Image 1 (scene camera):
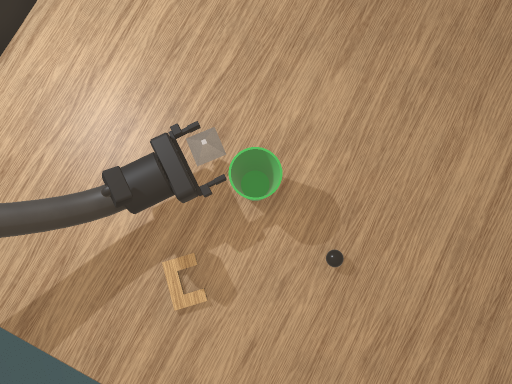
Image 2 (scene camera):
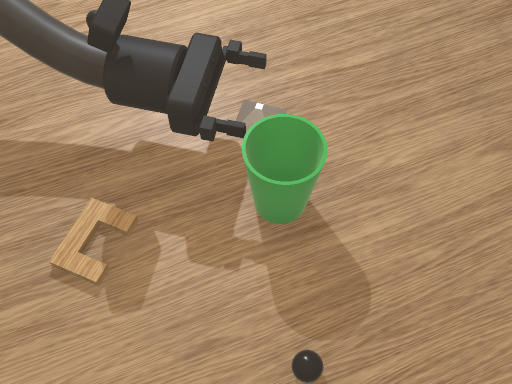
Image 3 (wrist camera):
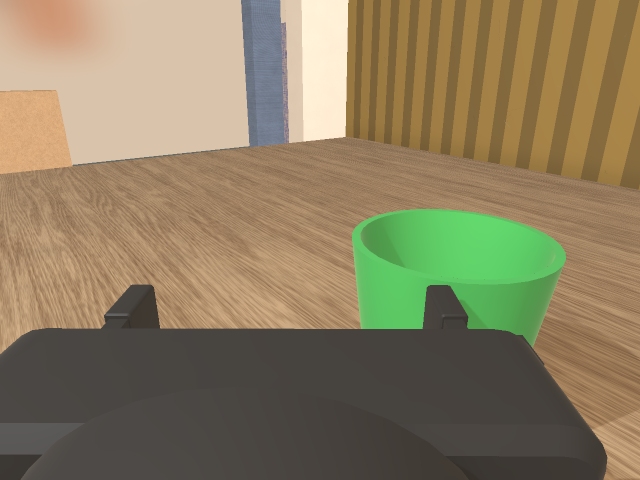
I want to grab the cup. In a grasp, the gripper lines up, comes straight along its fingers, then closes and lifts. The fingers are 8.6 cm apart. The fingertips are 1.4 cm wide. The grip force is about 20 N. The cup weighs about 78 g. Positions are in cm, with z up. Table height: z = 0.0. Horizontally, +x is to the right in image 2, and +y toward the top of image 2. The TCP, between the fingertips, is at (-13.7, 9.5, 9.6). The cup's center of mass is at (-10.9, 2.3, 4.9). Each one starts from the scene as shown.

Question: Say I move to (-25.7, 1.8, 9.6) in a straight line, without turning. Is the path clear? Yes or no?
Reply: Yes

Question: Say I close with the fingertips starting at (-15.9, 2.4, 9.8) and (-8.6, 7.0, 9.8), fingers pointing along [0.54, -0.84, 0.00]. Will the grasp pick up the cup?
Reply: No.

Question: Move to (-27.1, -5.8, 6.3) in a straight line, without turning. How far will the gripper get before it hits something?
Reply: All the way
